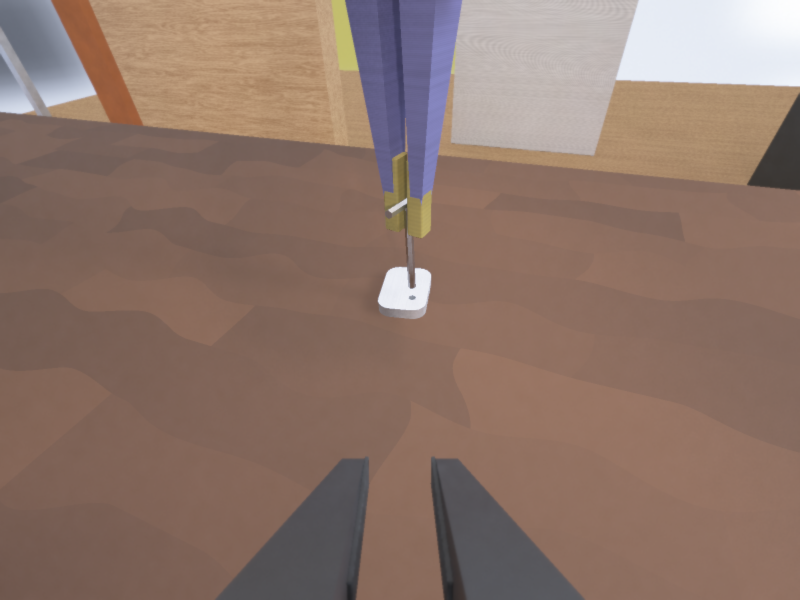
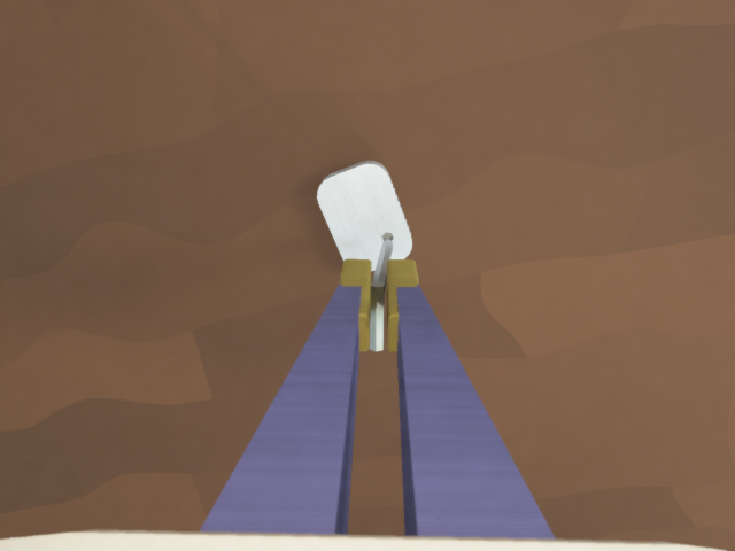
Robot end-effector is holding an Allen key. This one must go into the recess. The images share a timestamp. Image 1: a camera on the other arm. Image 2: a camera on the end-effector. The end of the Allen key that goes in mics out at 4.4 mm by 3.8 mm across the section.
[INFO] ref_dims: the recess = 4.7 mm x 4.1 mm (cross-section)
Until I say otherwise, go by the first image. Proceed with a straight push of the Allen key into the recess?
Not yet. Swing the Allen key's tail end 6° toward the camera, pivoting on its tip. Turn it 21° counterclockwise, as seen from its tail end. Then guide it straight in.
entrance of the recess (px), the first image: [412, 297]
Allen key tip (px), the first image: [412, 287]
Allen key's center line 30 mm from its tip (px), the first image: [409, 239]
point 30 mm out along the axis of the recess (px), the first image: [411, 254]
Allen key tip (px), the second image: [388, 244]
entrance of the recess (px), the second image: [387, 237]
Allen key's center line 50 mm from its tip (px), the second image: [377, 291]
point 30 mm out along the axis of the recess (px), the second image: [389, 267]
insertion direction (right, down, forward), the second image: [0.01, -0.40, 0.92]
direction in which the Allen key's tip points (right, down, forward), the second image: [0.09, -0.33, 0.94]
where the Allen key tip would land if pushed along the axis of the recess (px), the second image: [387, 237]
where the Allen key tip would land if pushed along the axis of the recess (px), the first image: [412, 297]
